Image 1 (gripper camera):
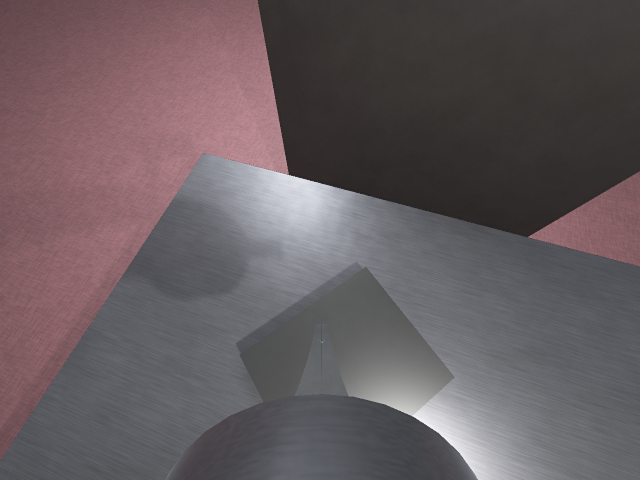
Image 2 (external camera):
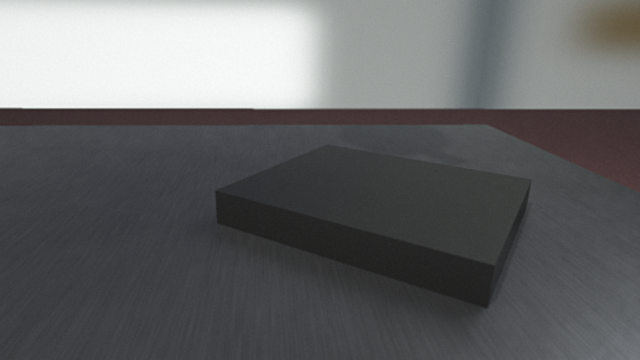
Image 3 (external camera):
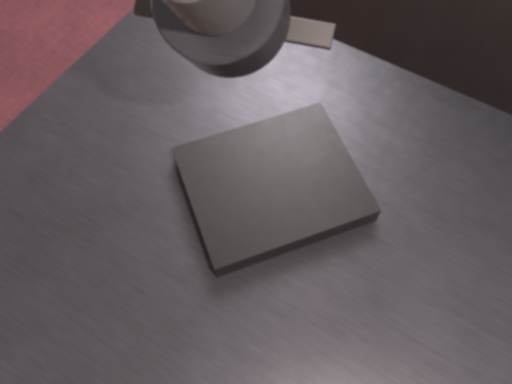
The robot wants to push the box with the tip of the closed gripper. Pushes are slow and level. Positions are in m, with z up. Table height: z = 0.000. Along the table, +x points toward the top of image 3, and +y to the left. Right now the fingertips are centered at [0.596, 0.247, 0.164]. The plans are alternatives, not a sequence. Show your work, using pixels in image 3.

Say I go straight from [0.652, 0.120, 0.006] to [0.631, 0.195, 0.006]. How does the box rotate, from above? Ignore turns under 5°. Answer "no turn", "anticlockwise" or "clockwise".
Center of mass: [272, 183]
Path: [369, 120] to [302, 136]
Looking along the push, its line passes 0.051 m right of the center of mass.
Pushing on the right turns it counterclockwise.
Answer: anticlockwise

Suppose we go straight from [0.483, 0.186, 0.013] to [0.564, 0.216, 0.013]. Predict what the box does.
Center of mass: [272, 183]
Path: [320, 262] to [285, 186]
Looking along the push, its line passes 0.010 m right of the center of mass.
Pushing on the right turns it counterclockwise.
Answer: It slides, and turns counterclockwise by about 5° (seen from above).

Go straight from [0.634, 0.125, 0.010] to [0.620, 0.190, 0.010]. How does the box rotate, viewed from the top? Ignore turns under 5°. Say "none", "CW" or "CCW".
Center of mass: [272, 183]
Path: [366, 132] to [308, 142]
Looking along the push, its line passes 0.043 m right of the center of mass.
Pushing on the right turns it counterclockwise.
Answer: CCW

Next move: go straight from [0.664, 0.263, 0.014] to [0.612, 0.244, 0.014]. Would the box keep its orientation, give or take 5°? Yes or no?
Center of mass: [272, 183]
Path: [240, 107] to [257, 146]
Looking along the push, its line passes 0.002 m left of the center of mass.
That leaves almost no lever to turn it.
Answer: Yes
